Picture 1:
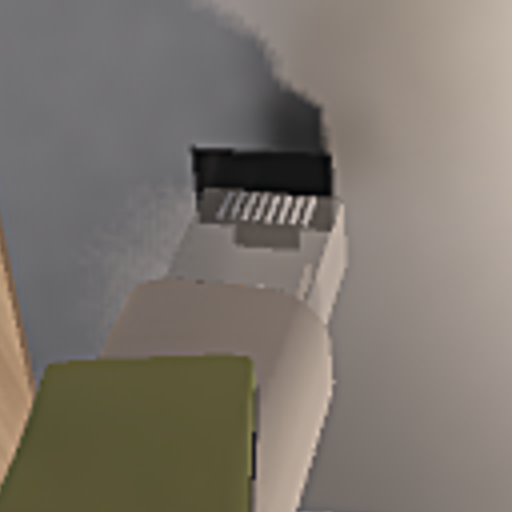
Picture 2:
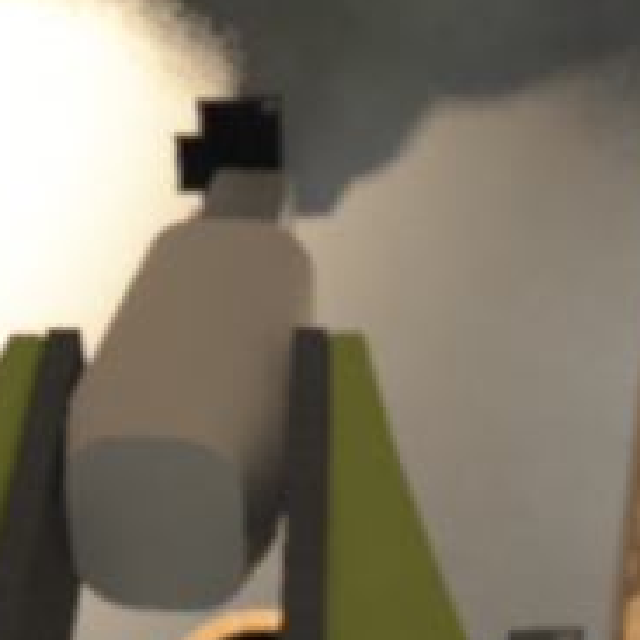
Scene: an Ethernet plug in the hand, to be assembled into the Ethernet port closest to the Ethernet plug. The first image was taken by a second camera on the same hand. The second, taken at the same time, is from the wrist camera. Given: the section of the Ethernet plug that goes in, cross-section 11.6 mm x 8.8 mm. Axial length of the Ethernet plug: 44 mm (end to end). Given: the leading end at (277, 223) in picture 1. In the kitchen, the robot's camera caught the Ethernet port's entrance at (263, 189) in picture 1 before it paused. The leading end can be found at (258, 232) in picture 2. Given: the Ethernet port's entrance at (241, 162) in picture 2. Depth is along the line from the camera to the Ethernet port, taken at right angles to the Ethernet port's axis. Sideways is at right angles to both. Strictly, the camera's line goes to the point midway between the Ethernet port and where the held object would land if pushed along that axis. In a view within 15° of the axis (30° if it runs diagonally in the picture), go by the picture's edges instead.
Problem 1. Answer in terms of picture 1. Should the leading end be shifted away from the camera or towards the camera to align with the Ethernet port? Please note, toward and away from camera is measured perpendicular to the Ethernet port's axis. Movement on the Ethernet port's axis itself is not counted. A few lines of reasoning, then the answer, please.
Picture 1: leading end at (277, 223), Ethernet port at (263, 189)
Picture 2: leading end at (258, 232), Ethernet port at (241, 162)
Let g be the gap along the axis, d the offset away from picture 1's camera, and s the offset to the right in picture 1
s ≈ 2.2 mm
In picture 1 it looks 2.1 mm out along the axis: 0.53 g + 0.85 d - 0.01 s = 2.1
In picture 2 it looks 1.8 mm across the axis (right is positive): -0.95 d - 0.32 s = 1.8
Solving: g = 8.2 mm, d = -2.6 mm
Answer: away
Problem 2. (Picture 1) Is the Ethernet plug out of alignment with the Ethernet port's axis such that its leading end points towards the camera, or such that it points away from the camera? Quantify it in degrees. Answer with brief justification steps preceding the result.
If it were straight, the Ethernet plug would be seen about 33° from end-on
It's seen about 41° from end-on
Its tail end leans 41 - 33 = 8° away from the camera, so its leading end points towards the camera
Answer: 8° towards
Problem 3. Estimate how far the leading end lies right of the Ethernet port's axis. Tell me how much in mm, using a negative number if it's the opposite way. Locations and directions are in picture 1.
+2.2
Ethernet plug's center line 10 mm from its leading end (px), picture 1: (247, 302)
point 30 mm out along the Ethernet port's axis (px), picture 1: (175, 391)
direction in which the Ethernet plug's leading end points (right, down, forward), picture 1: [0.22, -0.72, 0.66]
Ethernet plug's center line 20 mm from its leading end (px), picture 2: (220, 340)
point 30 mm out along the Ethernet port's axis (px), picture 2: (234, 328)
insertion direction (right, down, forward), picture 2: [-0.05, -0.52, 0.85]
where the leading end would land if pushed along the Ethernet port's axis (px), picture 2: (258, 192)
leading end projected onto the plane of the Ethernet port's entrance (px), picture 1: (296, 176)
